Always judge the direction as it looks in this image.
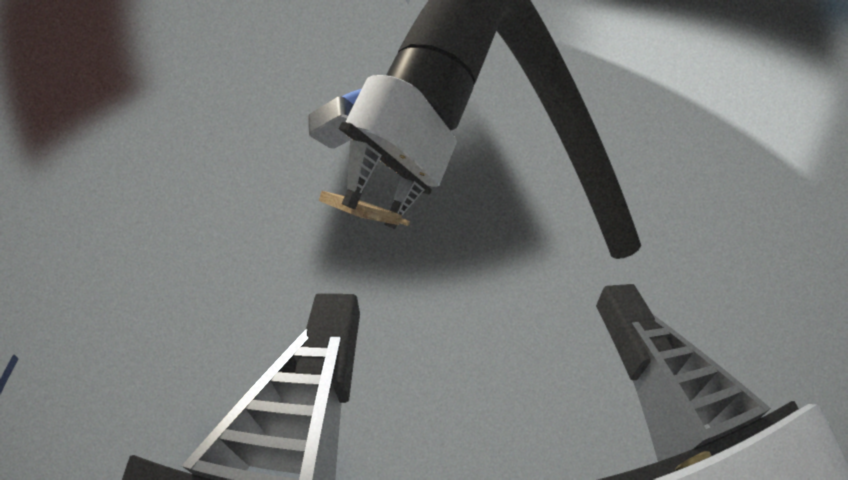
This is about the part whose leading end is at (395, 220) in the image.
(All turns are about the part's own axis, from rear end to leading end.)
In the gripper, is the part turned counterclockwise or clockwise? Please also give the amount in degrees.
counterclockwise, 9°

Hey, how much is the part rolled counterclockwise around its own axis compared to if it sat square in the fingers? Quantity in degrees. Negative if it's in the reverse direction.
9
